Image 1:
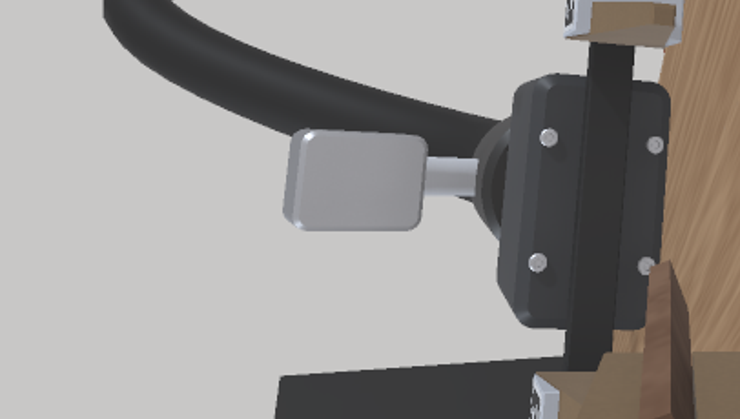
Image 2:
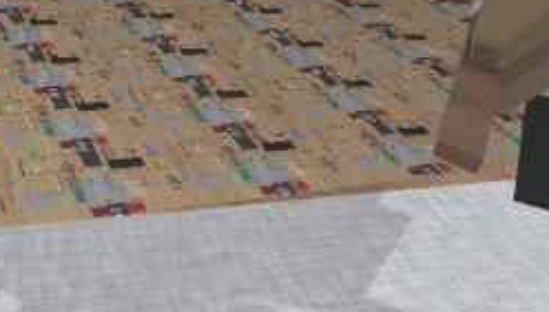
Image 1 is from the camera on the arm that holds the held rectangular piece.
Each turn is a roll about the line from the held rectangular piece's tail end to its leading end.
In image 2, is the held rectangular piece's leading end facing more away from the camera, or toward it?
toward

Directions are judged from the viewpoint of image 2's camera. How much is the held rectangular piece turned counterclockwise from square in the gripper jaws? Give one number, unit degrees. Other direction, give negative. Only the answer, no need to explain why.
-19

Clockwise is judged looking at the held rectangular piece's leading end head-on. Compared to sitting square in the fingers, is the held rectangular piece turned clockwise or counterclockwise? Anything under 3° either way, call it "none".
clockwise

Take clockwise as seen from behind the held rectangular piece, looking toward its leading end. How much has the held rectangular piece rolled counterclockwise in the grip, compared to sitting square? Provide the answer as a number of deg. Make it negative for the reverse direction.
+19
